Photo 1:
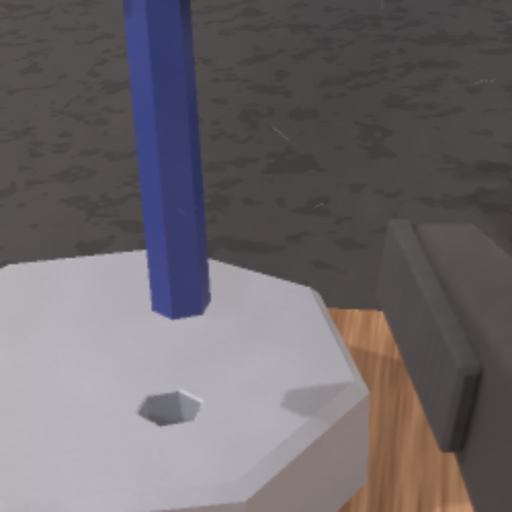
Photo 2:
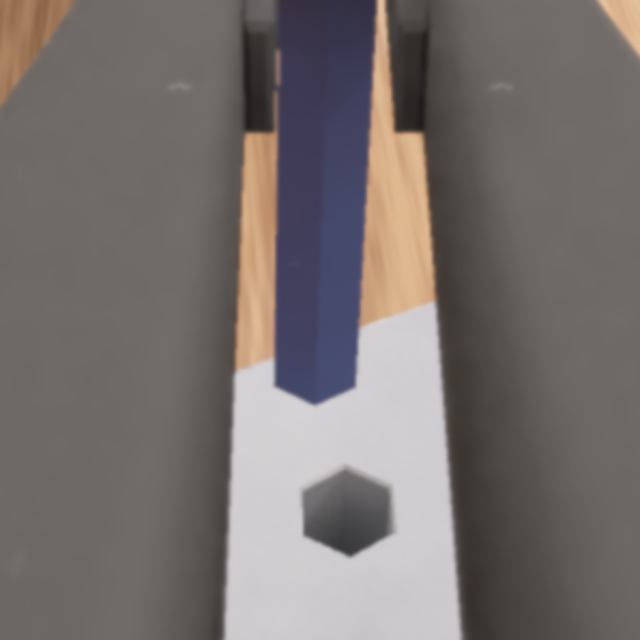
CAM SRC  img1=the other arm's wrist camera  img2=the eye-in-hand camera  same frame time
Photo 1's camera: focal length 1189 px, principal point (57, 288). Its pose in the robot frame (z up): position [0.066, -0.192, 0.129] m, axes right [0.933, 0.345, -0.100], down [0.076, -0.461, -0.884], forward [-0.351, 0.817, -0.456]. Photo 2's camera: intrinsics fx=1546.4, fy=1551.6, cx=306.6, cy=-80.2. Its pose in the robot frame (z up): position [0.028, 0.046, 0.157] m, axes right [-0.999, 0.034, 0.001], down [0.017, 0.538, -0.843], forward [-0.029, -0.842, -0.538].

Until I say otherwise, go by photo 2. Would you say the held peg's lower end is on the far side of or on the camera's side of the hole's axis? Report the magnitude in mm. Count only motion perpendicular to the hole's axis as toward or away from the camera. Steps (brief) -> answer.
Photo 2: lower end at (314, 368), hole at (347, 509)
Photo 1: lower end at (181, 305), hole at (169, 406)
Let g be the gap along the axis, d the offset away from photo 2's camera, and s the offset to the right in photo 2
s ≈ -3.2 mm
In photo 2 it looks 11.8 mm out along the axis: 0.6 g + 0.8 d + 0.01 s = 11.8
In photo 1 it looks 14.1 mm out along the axis: 0.84 g - 0.51 d + 0.2 s = 14.1
Solving: g = 18.2 mm, d = 1.1 mm
Answer: Far side, 1.1 mm
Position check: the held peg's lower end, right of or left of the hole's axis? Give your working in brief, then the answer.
Lower end at (314, 368), hole at (347, 509)
Gap along the axis ≈ 18.3 mm
Pushed straight in, it lands at (313, 499)
Its miss has a component of 33.4 px left
Scale that way ≈ 10.4 px/mm
Offset = 33.4 / 10.4 = 3.2 mm
Answer: Left
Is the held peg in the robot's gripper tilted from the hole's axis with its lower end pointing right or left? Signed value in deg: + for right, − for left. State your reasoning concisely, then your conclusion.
Lower end at (314, 368)
30 mm back along its center line: (323, 109)
If it were straight, that would be at (316, 108)
The difference has a component of 7.7 px right
At about 12.55 px/mm, that's 7.7 / 12.55 = 0.6 mm
Its top leans asin(0.6 / 30) = 1° that way, so its lower end points left
Answer: -1
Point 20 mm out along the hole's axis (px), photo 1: (161, 289)
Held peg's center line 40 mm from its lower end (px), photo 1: (158, 26)
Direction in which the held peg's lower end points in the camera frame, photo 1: [0.12, 0.89, 0.45]
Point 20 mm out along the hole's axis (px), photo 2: (350, 365)
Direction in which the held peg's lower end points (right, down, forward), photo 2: [-0.02, 0.84, 0.54]
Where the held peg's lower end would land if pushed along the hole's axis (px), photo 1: (188, 414)
